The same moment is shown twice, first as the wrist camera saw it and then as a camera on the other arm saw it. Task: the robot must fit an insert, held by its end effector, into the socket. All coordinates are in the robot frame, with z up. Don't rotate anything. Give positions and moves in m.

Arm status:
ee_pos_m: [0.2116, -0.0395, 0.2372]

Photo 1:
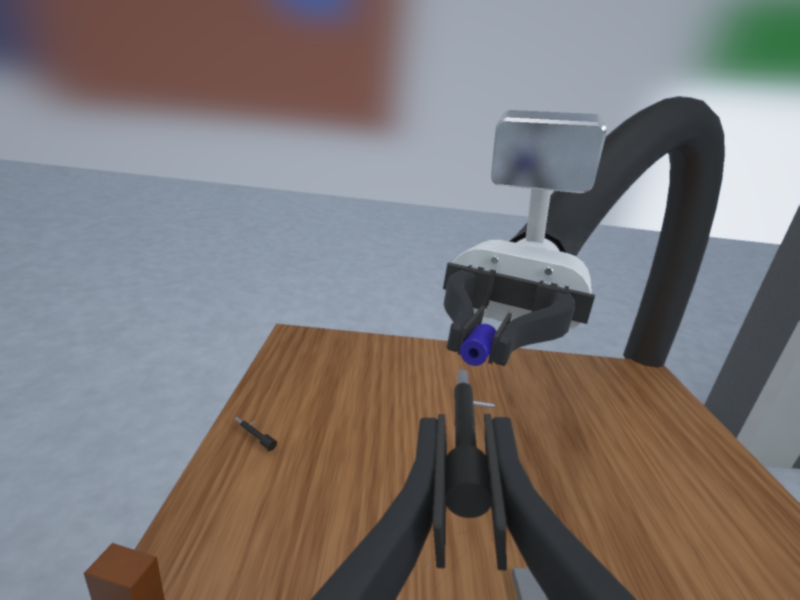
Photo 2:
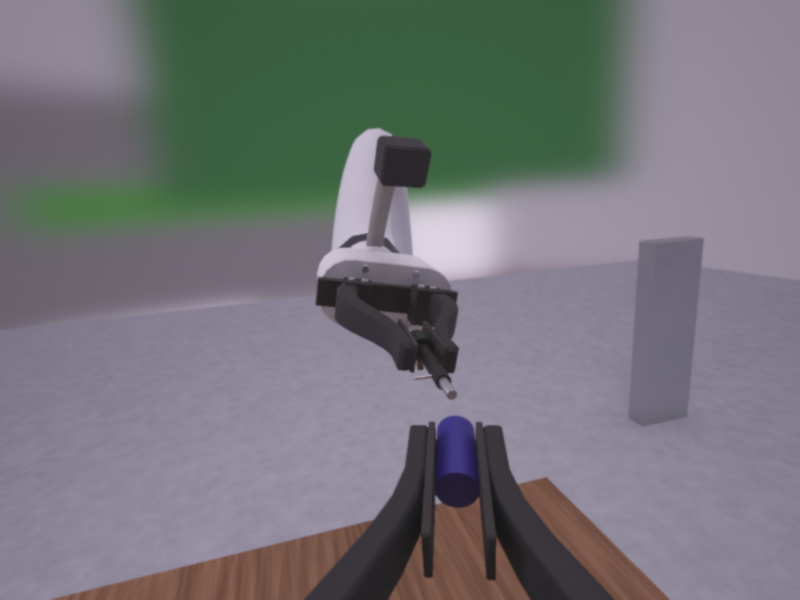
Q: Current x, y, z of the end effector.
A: [0.2116, -0.0395, 0.2372]
